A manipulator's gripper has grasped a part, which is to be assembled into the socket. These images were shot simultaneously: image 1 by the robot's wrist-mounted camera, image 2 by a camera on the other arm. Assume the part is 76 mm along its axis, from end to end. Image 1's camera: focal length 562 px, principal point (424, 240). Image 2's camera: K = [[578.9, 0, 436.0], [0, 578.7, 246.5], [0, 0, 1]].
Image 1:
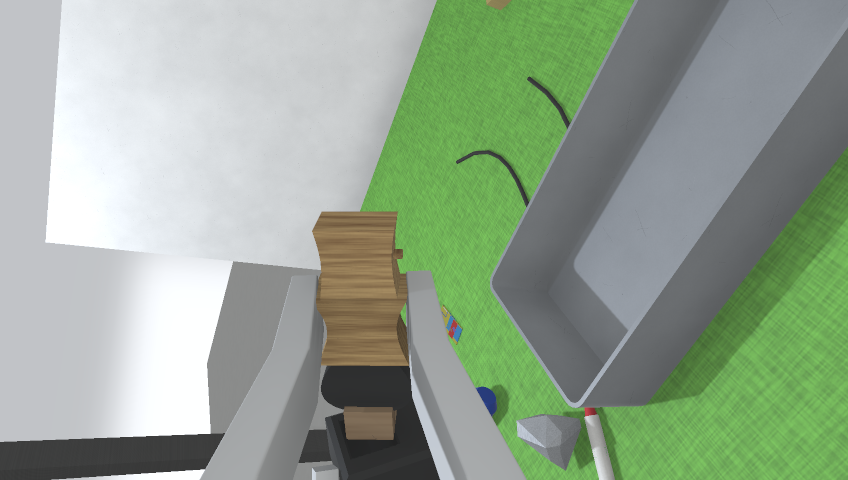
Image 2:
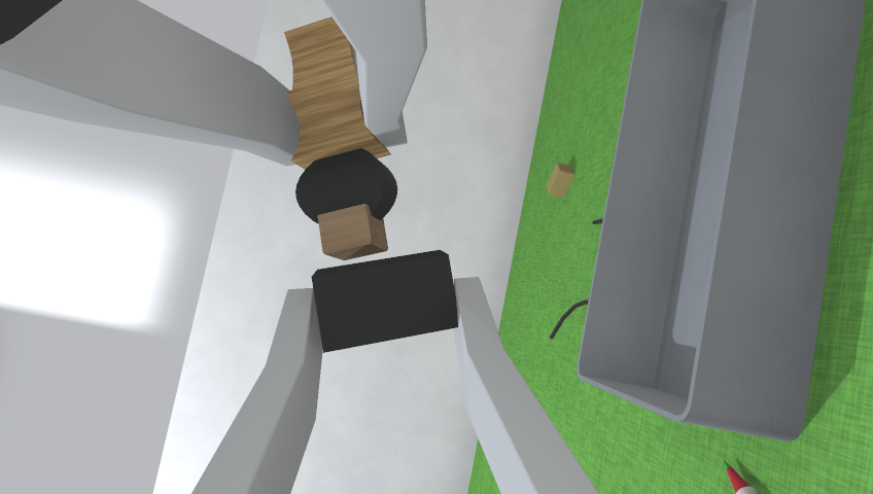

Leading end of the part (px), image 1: (372, 423)
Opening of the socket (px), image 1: (368, 431)
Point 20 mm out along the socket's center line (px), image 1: (365, 391)
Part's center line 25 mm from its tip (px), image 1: (368, 364)
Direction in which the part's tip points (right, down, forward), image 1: [0.02, 0.89, 0.45]
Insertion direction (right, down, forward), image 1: [-0.01, 0.83, 0.56]
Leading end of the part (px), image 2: (356, 252)
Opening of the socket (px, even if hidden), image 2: (353, 266)
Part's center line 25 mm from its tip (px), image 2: (345, 176)
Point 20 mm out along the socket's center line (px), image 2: (343, 202)
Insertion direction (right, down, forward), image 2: [0.17, 0.98, -0.06]
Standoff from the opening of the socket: 3.9 mm
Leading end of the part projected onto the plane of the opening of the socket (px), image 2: (358, 265)
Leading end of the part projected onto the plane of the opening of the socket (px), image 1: (373, 430)

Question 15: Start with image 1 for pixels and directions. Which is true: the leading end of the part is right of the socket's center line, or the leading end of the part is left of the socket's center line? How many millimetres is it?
1.7 mm right

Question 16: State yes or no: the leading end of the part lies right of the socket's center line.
Yes

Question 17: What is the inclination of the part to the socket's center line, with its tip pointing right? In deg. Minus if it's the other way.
1

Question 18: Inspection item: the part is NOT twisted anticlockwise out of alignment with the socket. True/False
True

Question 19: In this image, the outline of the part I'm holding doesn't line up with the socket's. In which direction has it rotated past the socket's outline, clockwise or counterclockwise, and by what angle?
Clockwise, 23°.

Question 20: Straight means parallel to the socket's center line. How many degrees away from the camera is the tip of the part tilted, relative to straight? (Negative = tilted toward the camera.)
-8°

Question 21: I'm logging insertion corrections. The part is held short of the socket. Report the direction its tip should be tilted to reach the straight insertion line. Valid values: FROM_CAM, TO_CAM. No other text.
FROM_CAM

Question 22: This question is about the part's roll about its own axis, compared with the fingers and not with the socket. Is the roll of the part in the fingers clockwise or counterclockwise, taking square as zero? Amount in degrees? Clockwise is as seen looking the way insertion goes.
7° clockwise
